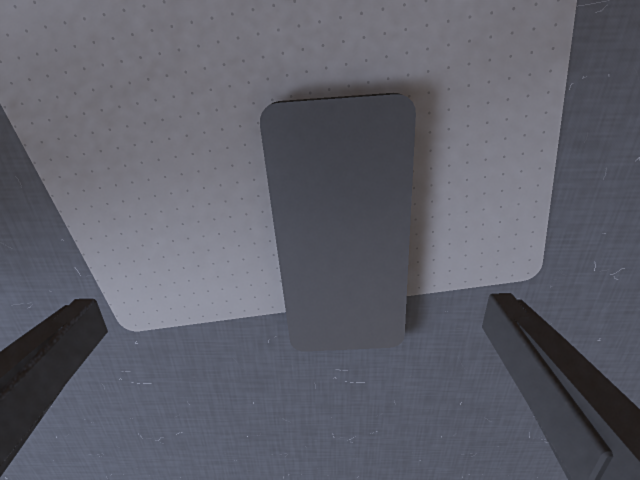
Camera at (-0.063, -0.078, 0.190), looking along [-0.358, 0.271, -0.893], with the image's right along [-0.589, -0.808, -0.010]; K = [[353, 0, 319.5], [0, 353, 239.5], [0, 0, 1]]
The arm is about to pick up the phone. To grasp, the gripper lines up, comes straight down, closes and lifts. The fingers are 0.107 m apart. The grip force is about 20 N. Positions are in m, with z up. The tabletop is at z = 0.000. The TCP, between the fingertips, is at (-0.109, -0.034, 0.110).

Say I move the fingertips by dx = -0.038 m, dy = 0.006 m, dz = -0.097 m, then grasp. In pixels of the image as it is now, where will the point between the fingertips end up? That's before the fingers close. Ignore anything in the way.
(338, 252)

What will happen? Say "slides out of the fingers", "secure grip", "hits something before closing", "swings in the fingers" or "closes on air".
closes on air

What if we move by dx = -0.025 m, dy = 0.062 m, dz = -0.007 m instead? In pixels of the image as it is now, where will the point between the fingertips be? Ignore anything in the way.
(203, 422)

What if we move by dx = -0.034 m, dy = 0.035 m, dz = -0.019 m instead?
(279, 380)
